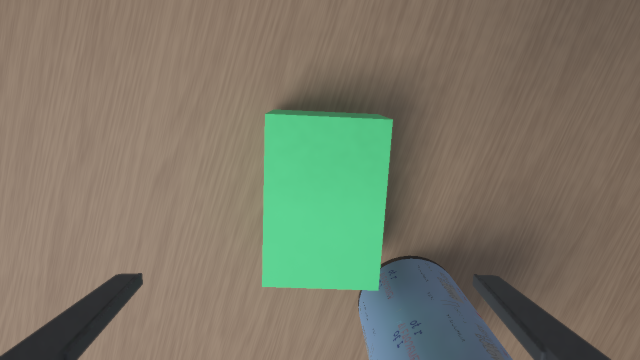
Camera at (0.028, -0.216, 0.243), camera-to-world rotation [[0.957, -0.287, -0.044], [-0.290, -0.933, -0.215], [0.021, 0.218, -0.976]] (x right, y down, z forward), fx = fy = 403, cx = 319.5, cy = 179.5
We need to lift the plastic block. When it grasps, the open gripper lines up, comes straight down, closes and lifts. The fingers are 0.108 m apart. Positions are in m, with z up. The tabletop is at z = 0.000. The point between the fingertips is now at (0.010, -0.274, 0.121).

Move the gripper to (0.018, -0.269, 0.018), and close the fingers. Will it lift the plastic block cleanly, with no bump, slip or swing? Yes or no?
Yes

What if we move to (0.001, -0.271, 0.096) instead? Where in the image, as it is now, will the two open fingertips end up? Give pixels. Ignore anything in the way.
(145, 250) and (424, 251)

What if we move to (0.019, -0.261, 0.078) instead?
(192, 198) and (447, 201)

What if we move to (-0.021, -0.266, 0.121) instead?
(42, 283) and (374, 284)

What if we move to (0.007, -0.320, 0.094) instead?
(204, 349) and (463, 349)

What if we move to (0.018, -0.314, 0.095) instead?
(224, 331) and (487, 331)

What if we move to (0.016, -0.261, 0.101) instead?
(166, 217) and (460, 219)
